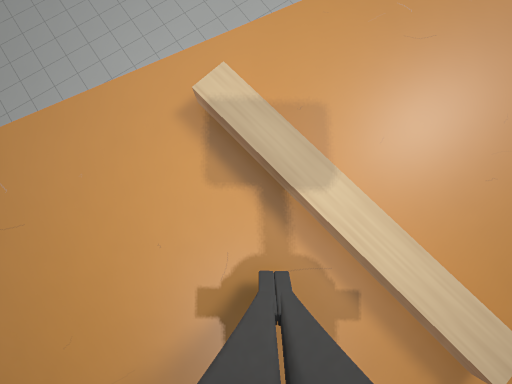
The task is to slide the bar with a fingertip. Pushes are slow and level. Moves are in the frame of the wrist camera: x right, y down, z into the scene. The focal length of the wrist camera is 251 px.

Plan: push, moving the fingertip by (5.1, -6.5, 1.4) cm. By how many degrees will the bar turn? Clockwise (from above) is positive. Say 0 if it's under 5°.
19

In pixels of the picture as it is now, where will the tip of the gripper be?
(357, 159)

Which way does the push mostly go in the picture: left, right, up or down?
up

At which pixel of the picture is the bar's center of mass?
(338, 206)

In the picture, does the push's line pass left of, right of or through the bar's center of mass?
Left of it

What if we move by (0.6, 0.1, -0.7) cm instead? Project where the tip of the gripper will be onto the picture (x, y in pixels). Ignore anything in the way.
(285, 281)

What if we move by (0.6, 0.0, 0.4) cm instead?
(283, 273)

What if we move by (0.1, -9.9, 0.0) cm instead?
(275, 95)

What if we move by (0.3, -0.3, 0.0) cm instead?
(279, 270)

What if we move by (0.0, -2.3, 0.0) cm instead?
(273, 234)

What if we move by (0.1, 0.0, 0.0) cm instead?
(276, 275)
